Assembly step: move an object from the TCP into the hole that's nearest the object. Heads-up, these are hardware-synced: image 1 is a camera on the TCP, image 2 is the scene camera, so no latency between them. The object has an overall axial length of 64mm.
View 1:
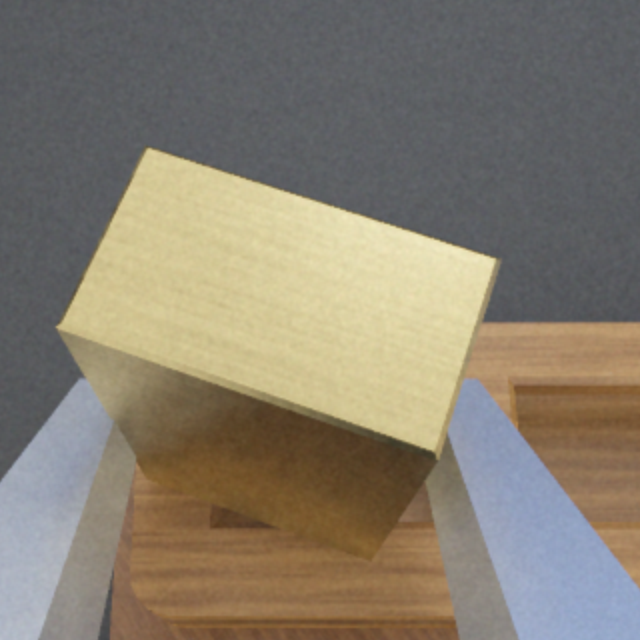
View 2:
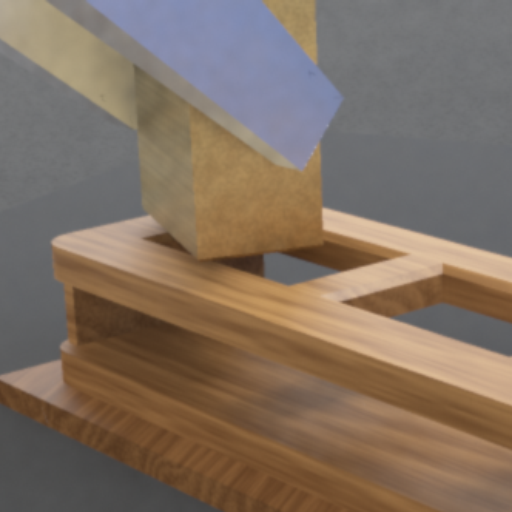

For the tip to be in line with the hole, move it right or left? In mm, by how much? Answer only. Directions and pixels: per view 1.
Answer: right, 9.9 mm

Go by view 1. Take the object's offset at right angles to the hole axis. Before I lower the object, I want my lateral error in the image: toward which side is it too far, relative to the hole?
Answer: The left.

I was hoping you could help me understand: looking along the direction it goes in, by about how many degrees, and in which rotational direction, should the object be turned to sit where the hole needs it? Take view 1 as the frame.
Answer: 20° counterclockwise

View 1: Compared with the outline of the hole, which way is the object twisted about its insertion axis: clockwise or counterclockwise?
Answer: It's twisted clockwise.

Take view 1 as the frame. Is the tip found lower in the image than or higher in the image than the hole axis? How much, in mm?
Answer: lower, 1.9 mm

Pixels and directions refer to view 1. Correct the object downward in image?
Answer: No

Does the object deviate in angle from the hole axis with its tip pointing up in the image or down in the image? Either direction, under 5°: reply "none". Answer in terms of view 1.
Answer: none

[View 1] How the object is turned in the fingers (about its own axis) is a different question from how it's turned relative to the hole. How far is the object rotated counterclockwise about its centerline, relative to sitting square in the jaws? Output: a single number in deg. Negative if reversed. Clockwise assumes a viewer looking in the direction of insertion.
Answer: -20

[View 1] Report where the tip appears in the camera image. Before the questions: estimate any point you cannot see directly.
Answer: (280, 458)

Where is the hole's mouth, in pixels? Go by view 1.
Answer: (340, 449)

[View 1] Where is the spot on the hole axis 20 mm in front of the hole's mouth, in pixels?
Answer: (348, 414)

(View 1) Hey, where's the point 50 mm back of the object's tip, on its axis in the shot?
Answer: (281, 345)

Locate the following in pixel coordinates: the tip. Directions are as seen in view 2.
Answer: (229, 229)

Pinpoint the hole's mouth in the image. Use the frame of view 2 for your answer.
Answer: (272, 246)

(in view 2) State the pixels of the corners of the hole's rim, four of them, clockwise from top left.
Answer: (150, 238), (257, 213), (400, 254), (290, 282)

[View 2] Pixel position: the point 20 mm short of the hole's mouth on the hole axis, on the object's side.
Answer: (267, 132)

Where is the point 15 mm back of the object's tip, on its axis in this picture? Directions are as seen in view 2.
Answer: (225, 145)

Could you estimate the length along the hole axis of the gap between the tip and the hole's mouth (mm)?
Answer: 1.6 mm

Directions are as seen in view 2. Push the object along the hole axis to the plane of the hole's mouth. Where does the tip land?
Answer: (229, 237)

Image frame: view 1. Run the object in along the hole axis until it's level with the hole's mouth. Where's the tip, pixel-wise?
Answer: (280, 460)
